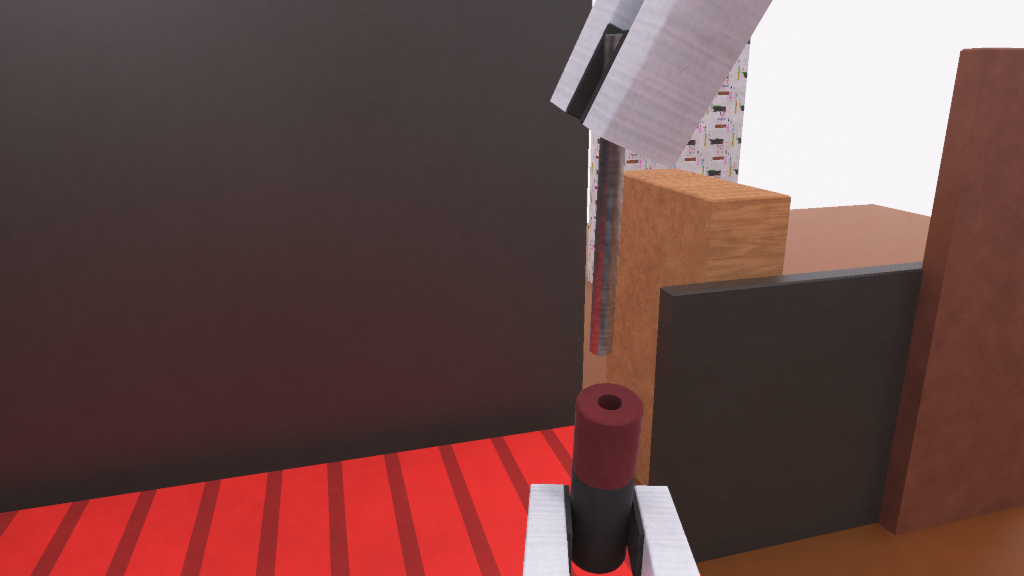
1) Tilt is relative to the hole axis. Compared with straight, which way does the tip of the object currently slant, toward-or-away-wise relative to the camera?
Toward the camera
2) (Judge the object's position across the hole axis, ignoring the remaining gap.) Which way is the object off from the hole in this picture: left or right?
left
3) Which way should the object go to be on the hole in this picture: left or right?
right
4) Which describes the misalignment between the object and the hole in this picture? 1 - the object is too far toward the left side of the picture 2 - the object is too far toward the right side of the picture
1
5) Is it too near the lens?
No
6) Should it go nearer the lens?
Yes
